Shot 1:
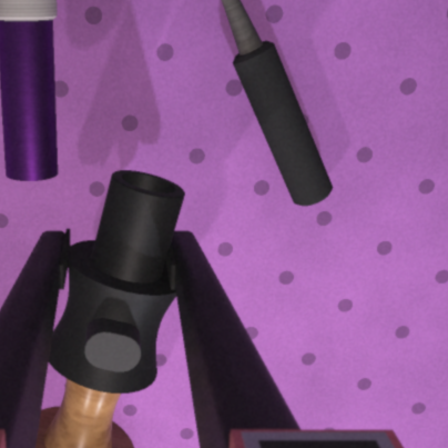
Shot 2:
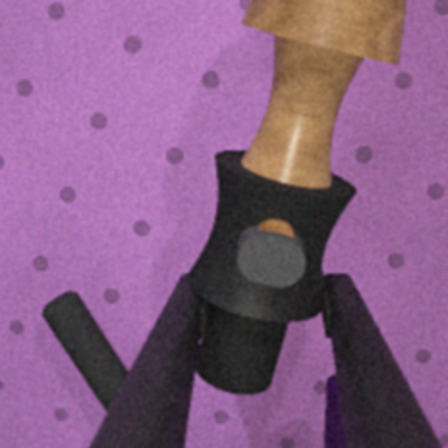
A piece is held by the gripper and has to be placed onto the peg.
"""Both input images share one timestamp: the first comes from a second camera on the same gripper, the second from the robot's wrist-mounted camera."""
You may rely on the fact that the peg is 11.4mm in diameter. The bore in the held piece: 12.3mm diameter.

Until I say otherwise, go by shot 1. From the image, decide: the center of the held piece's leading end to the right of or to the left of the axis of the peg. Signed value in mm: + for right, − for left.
+25.4

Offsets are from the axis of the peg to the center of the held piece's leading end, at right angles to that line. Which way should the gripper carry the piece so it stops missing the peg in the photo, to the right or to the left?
It should carry it to the left.

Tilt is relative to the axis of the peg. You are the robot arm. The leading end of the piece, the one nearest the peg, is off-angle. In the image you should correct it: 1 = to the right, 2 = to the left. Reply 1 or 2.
2

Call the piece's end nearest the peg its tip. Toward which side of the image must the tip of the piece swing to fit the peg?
Left
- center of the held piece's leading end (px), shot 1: (148, 182)
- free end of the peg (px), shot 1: (32, 173)
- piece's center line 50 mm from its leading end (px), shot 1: (96, 374)
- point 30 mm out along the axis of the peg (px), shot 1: (38, 298)
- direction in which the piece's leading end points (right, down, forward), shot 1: [0.24, -0.91, -0.34]
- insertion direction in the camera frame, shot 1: [0.00, -0.93, -0.36]
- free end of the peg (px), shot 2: (352, 383)
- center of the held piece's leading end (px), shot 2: (233, 374)
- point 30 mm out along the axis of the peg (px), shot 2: (359, 251)
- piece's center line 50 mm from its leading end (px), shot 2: (292, 148)
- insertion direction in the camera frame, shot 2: [0.00, 0.94, 0.35]
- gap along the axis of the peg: 2.1 mm
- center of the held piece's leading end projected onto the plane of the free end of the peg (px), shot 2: (233, 383)
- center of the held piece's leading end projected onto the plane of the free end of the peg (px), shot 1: (148, 173)
